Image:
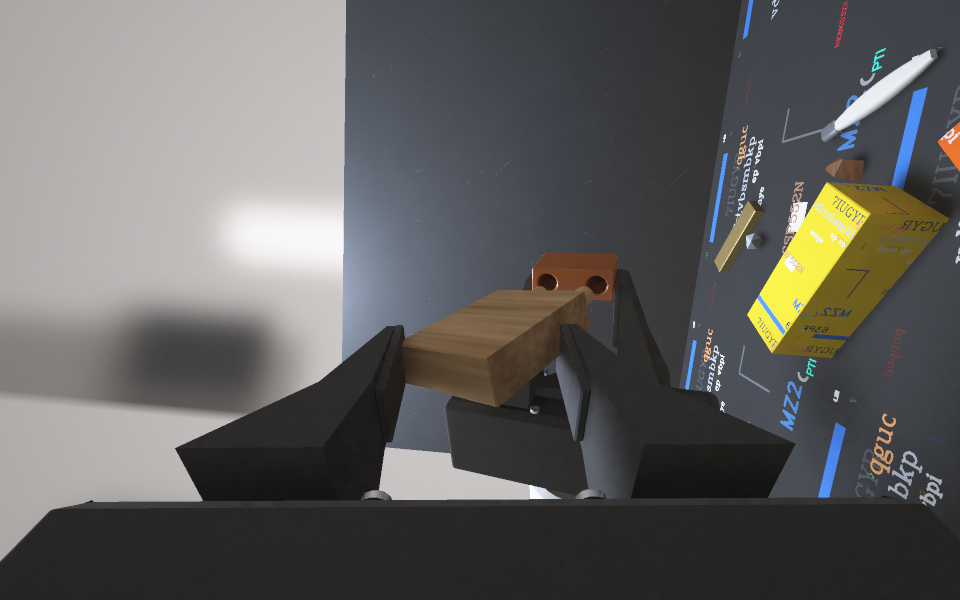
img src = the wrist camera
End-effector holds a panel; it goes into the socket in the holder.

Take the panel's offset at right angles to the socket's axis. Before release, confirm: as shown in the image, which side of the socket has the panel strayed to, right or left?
Left

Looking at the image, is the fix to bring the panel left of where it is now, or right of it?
The fix is to bring it right.

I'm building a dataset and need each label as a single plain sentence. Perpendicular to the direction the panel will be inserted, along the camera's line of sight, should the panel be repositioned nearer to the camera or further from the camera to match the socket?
It should be repositioned nearer to the camera.

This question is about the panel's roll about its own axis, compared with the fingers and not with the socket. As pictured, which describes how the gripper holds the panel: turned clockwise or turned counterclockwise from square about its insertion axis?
It's held turned counterclockwise from square.

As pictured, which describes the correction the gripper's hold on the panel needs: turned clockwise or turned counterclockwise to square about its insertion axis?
It needs to be turned clockwise.

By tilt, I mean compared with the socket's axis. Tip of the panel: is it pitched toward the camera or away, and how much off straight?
Toward, 9°

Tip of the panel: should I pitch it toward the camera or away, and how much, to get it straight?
Away, 9°

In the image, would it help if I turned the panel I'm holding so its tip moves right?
No

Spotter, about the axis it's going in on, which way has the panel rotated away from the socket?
Counterclockwise

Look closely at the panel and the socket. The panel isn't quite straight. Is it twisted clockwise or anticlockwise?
anticlockwise
